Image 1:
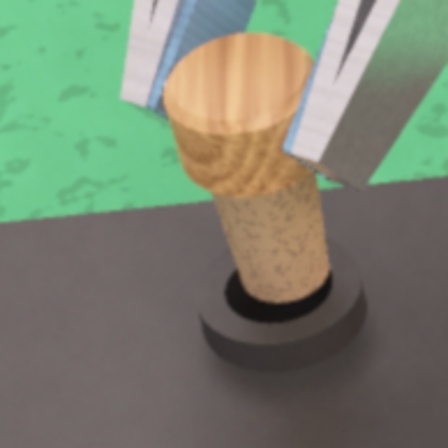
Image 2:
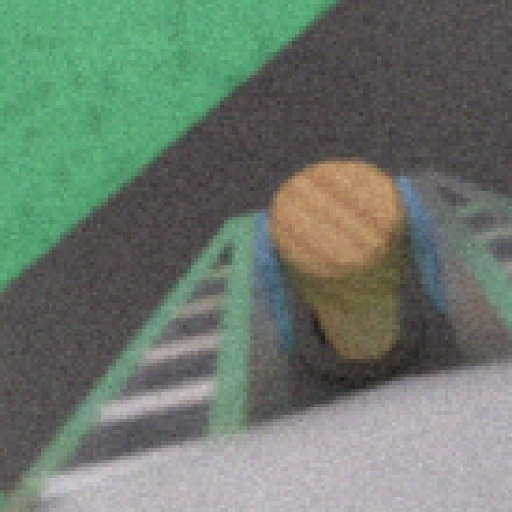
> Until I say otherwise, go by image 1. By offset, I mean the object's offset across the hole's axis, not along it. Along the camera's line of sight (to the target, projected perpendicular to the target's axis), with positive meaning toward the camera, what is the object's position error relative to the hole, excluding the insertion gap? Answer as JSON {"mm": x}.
{"mm": -2.0}
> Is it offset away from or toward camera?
Away
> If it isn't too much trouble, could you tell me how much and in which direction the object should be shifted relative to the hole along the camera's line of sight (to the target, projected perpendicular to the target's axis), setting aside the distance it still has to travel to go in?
2.0 mm toward the camera
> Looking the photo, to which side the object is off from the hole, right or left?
Right
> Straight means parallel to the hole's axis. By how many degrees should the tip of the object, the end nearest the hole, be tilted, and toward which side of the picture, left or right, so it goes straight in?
2° to the left
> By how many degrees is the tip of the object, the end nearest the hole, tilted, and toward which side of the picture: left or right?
2° to the right
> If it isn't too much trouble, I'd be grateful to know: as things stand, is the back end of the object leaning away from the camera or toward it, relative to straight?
Toward
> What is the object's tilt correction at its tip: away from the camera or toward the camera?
The tip needs 2° toward the camera.
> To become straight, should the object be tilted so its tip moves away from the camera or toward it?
It should be tilted so its tip moves toward the camera.
